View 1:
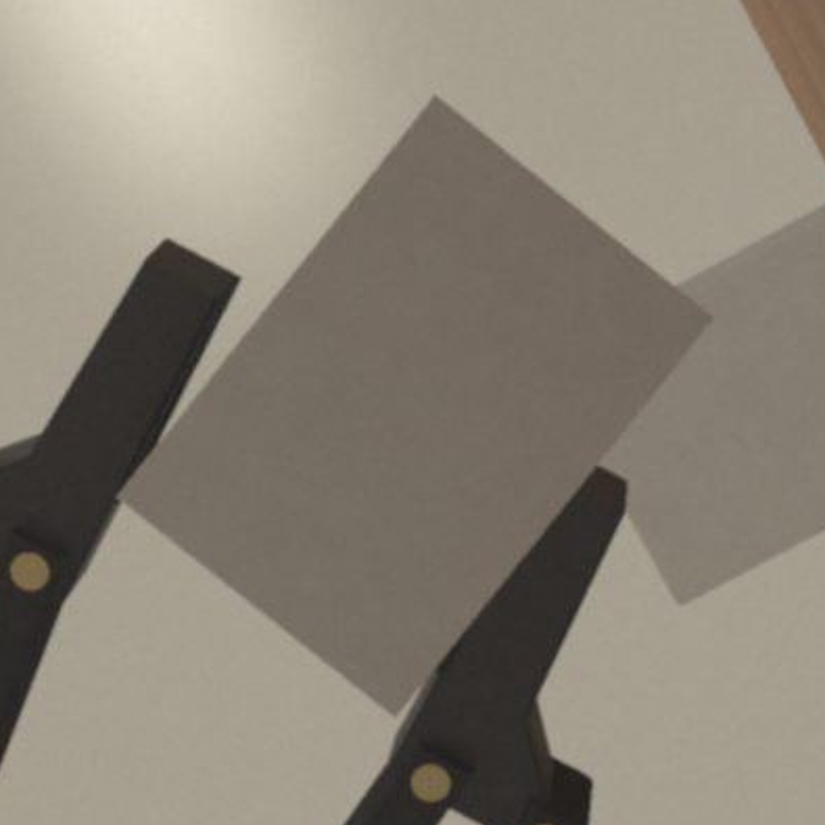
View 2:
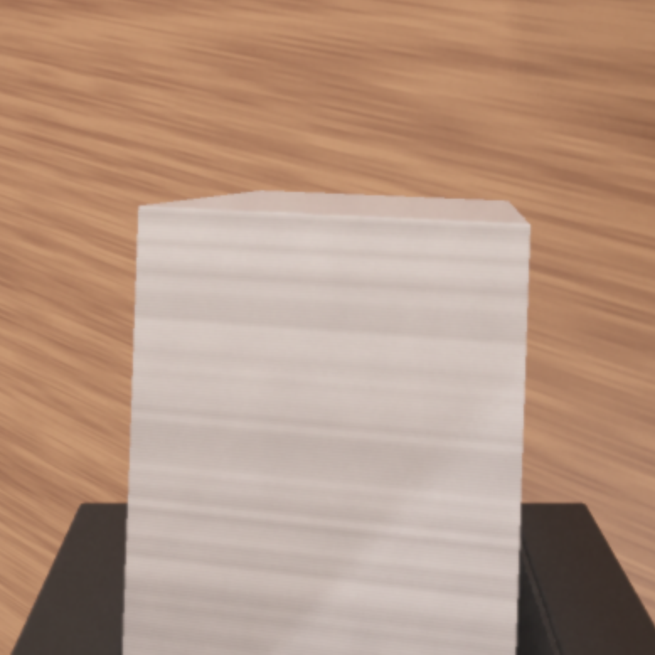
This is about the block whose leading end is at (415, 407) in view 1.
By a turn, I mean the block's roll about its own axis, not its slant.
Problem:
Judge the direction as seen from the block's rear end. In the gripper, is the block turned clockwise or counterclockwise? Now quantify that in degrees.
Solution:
Counterclockwise, 11°
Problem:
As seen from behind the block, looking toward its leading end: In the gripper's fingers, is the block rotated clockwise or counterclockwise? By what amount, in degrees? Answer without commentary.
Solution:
Counterclockwise, 11°
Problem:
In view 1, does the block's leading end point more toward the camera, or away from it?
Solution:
Toward
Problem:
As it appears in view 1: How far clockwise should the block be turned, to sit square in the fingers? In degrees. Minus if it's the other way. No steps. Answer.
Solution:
-11
